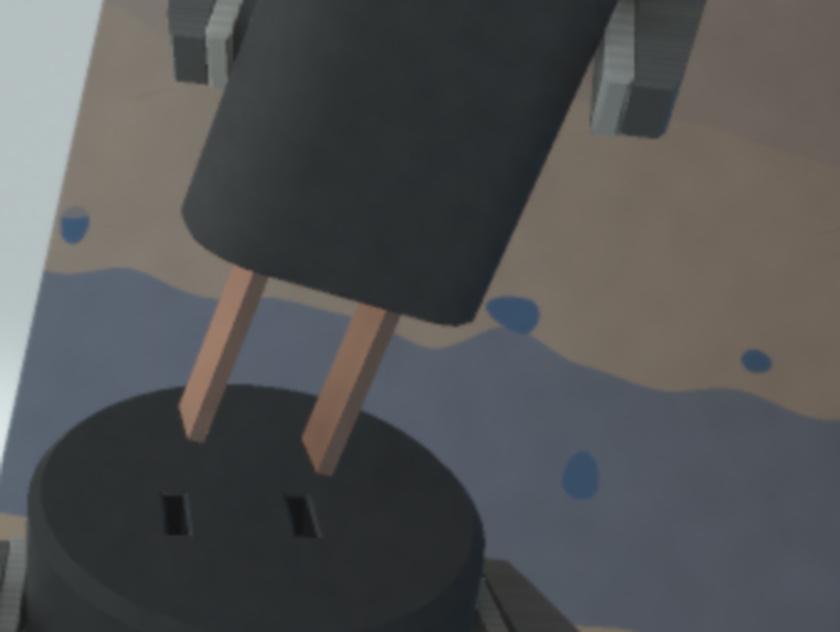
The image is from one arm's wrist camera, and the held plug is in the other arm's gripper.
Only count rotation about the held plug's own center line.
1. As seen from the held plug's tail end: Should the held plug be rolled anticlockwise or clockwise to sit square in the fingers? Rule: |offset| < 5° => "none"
clockwise
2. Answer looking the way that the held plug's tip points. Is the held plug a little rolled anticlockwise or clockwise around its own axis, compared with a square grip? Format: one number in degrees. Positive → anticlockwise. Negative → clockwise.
22.3
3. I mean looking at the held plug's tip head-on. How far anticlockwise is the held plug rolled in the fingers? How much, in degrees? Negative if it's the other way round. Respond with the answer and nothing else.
-22.3
